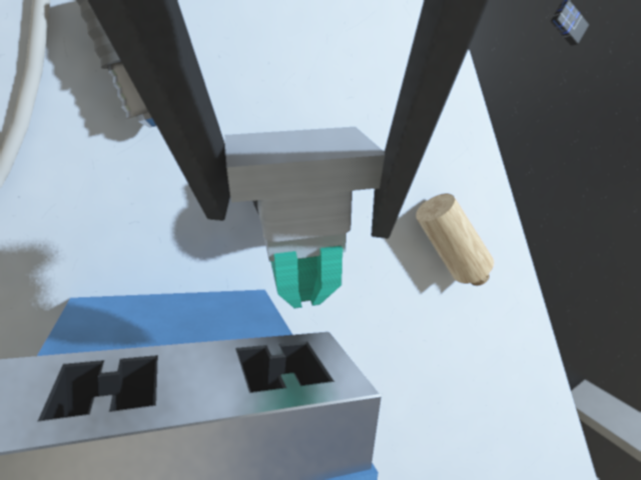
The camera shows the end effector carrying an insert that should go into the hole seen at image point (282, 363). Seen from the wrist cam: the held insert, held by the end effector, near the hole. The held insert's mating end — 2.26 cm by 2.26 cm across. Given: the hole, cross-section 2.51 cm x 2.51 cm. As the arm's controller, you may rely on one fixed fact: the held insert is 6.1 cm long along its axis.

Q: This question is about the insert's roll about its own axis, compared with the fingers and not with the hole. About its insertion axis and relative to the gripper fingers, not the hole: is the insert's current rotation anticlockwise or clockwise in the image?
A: anticlockwise
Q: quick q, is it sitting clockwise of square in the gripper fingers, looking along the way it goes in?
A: no
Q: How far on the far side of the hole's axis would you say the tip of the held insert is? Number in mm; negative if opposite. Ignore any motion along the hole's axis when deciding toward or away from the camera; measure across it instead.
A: 26
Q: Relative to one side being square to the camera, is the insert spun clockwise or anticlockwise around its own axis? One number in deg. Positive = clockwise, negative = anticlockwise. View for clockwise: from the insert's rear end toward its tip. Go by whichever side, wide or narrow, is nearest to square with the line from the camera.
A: -10
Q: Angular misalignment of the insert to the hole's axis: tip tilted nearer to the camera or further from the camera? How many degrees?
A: Further, 17°
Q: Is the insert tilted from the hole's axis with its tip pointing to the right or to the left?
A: Right
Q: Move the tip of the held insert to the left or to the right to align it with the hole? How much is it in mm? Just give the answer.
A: Left, 6 mm
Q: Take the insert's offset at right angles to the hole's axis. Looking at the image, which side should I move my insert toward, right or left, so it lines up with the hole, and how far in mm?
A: Left, 6 mm
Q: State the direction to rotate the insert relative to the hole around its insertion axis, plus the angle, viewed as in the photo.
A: counterclockwise, 7°
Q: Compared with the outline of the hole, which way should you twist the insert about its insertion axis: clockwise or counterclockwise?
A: Twist it counterclockwise.
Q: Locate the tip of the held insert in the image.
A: (304, 298)
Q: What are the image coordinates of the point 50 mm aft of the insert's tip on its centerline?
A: (301, 176)
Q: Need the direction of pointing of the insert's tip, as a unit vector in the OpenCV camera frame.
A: [0.00, 0.86, 0.51]
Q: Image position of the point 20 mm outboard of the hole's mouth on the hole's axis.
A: (286, 307)
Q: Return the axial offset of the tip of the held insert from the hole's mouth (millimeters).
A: 13 mm
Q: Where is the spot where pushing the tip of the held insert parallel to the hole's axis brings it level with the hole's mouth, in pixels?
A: (302, 329)
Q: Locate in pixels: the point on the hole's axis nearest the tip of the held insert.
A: (285, 327)
